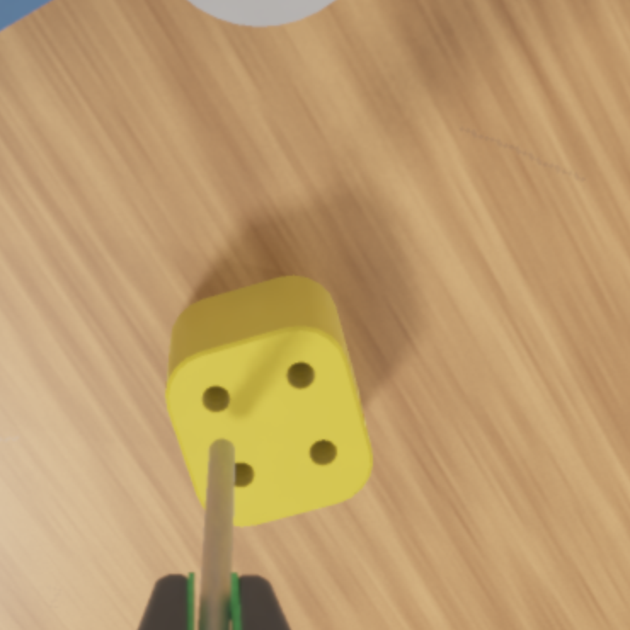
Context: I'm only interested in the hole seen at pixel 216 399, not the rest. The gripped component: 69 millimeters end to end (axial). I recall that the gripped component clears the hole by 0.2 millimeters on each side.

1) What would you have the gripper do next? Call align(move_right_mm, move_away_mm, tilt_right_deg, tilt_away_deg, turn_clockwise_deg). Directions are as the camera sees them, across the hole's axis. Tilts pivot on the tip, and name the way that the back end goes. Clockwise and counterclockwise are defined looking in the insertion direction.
align(-1.0, -5.8, 1, 0, 0)
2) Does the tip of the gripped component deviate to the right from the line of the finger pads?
yes
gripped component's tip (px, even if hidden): [222, 449]
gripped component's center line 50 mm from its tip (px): [215, 608]
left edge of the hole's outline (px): [201, 399]
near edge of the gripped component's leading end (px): [222, 439]
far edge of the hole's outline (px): [216, 412]
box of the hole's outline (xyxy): [201, 386, 230, 412]
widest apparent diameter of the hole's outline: 28 px
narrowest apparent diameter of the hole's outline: 26 px
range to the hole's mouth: 23.4 cm
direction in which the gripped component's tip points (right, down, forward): [0.04, -0.46, 0.89]
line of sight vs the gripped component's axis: 24 degrees
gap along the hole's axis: 7.2 mm
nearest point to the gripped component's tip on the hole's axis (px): [215, 416]
